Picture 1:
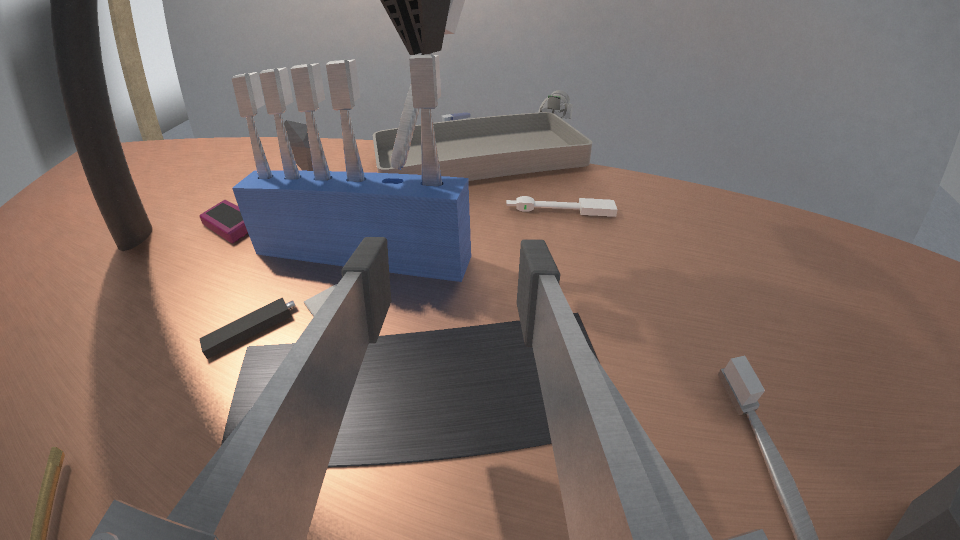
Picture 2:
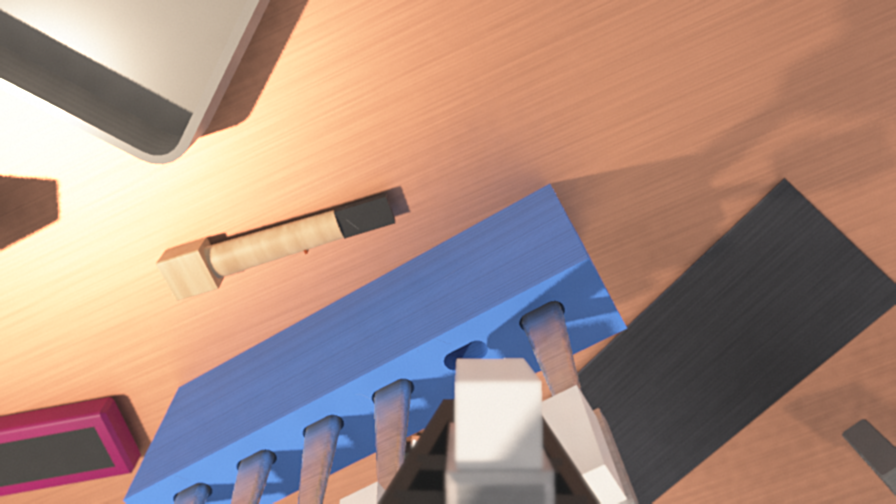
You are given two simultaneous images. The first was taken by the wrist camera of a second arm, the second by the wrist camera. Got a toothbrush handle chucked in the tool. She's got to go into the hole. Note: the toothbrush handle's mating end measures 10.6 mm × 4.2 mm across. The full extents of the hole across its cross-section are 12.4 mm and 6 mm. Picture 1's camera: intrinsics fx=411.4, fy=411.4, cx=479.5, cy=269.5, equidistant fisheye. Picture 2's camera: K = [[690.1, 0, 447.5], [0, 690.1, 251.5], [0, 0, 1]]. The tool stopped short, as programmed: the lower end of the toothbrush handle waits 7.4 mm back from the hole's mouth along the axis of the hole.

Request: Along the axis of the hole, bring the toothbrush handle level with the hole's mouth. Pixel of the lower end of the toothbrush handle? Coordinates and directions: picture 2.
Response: (475, 349)

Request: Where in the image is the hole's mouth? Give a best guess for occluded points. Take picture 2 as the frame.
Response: (465, 355)

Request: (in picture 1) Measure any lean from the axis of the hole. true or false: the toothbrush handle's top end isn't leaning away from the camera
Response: false

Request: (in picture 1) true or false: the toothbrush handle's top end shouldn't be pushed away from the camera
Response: true

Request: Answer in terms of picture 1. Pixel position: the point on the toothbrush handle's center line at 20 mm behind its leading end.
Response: (405, 131)

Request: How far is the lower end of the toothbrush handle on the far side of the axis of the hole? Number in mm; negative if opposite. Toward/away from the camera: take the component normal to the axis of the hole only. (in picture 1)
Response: -1.1

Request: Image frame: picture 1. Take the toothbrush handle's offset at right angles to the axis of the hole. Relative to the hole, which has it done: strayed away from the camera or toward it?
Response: toward

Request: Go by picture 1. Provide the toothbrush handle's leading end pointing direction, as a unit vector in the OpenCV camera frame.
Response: [-0.26, 0.93, 0.25]

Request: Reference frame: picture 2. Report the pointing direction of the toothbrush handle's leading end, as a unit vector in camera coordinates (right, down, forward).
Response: [0.02, 0.04, 1.00]

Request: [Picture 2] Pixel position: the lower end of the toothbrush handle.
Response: (478, 366)

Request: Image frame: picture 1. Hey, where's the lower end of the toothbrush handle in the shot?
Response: (396, 168)

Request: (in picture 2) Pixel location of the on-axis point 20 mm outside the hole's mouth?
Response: (471, 404)

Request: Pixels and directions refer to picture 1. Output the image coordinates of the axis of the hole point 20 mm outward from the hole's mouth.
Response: (387, 146)

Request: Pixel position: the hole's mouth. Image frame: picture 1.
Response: (392, 181)

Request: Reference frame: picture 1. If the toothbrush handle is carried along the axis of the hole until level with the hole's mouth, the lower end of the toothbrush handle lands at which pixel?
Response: (398, 181)

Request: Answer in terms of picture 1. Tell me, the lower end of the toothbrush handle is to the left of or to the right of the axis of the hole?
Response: right

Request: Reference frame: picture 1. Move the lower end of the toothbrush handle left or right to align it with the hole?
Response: left

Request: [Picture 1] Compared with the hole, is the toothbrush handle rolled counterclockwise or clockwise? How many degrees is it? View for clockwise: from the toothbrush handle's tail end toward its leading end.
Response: 30 degrees clockwise
